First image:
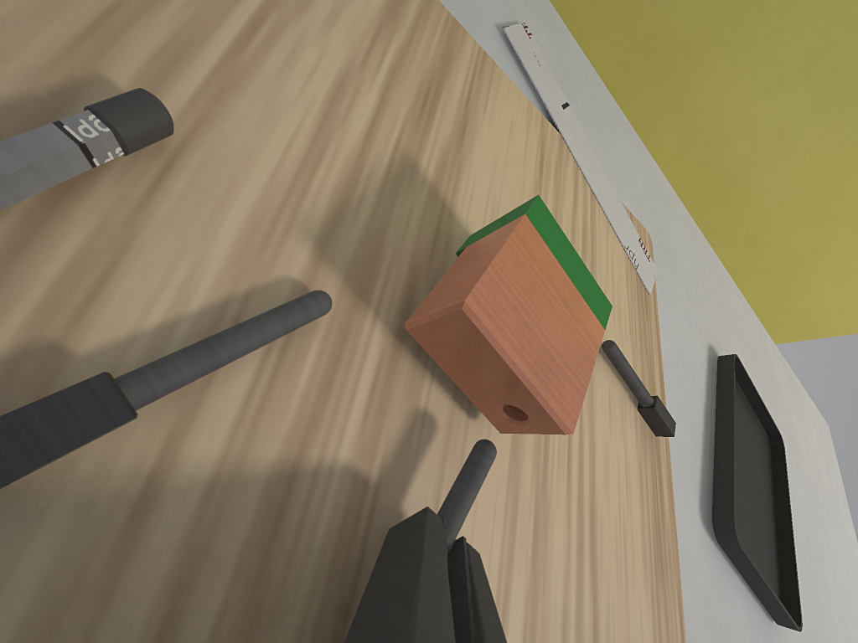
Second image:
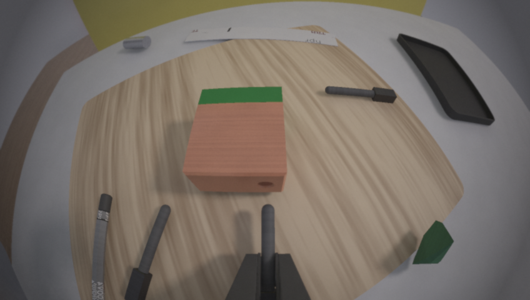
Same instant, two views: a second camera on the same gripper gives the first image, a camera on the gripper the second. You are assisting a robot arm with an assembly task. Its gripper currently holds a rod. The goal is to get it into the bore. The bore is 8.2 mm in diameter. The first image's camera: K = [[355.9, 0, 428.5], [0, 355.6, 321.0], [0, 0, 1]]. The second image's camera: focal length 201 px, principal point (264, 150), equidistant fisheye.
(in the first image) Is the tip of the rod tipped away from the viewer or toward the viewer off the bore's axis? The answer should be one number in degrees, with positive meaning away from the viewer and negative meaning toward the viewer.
-2.6
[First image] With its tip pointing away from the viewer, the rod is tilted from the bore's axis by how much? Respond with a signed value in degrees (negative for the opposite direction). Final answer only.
-2.6
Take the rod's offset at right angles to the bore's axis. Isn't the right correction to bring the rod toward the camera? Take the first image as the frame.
Yes
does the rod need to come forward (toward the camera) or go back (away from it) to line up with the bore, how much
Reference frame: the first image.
forward, 5.9 mm
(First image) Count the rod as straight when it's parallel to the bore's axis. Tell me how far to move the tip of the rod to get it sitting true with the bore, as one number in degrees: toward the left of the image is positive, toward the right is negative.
2.3°
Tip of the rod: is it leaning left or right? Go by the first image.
Right.
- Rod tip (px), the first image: (489, 441)
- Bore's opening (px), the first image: (514, 415)
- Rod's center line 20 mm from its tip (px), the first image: (458, 502)
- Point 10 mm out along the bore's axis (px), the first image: (502, 442)
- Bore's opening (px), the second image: (265, 184)
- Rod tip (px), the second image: (268, 204)
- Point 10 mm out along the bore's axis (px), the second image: (265, 203)
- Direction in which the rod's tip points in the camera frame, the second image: [0.00, -0.90, 0.44]
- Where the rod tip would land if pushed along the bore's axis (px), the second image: (267, 188)
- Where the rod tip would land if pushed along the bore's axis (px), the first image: (500, 418)
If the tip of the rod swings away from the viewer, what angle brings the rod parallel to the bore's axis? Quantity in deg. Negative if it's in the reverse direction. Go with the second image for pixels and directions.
3.5
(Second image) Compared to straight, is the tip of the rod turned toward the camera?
Yes
